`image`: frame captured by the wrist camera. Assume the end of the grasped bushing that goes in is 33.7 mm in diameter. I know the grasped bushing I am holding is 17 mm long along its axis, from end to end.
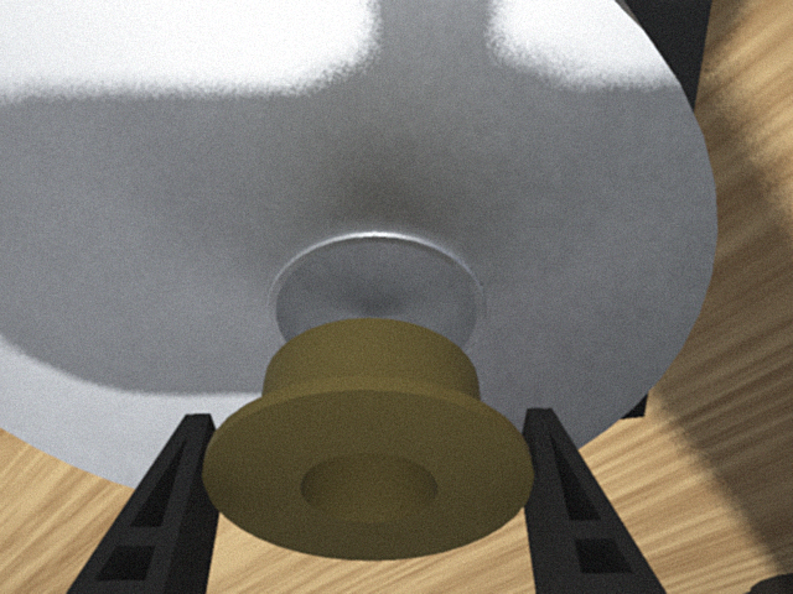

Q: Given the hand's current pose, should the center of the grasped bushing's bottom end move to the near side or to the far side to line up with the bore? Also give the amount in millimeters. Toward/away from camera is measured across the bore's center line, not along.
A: 0.1 mm to the far side

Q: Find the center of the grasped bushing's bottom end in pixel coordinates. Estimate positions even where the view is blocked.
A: (371, 391)

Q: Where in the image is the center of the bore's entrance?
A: (376, 319)

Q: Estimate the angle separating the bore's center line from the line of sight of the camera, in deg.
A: 47

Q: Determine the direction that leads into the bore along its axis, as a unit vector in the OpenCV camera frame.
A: [-0.01, -0.70, 0.71]

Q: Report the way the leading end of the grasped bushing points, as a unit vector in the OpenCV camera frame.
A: [-0.01, -0.70, 0.72]

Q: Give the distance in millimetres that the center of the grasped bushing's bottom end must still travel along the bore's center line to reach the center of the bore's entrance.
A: 15.8 mm

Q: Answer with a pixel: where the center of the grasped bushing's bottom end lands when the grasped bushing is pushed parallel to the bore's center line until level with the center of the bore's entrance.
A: (373, 318)

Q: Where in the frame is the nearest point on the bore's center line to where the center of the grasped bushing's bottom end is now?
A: (375, 392)
